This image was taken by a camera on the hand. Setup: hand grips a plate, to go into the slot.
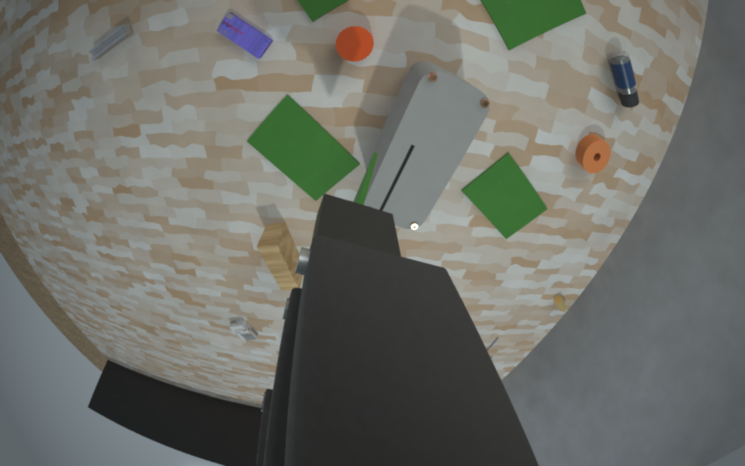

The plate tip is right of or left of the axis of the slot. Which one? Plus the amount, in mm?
left, 22.3 mm

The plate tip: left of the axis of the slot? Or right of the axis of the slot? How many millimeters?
left, 22.3 mm

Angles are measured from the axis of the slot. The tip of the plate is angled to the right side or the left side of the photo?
It is angled to the right side.

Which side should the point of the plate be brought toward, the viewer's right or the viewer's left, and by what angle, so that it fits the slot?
The viewer's left, 6°

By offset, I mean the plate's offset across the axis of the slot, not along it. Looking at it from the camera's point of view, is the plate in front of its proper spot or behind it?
front

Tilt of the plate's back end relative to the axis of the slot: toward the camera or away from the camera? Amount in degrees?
toward, 2°

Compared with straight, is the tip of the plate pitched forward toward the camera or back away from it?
The tip is pitched back away from the camera.

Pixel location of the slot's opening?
(395, 181)

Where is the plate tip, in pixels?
(357, 195)

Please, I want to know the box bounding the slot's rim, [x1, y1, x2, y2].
[377, 144, 415, 214]

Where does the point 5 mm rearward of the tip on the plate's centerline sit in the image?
(356, 200)

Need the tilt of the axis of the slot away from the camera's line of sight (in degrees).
29°

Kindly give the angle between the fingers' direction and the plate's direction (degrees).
9°

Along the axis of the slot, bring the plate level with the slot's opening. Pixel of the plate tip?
(360, 170)
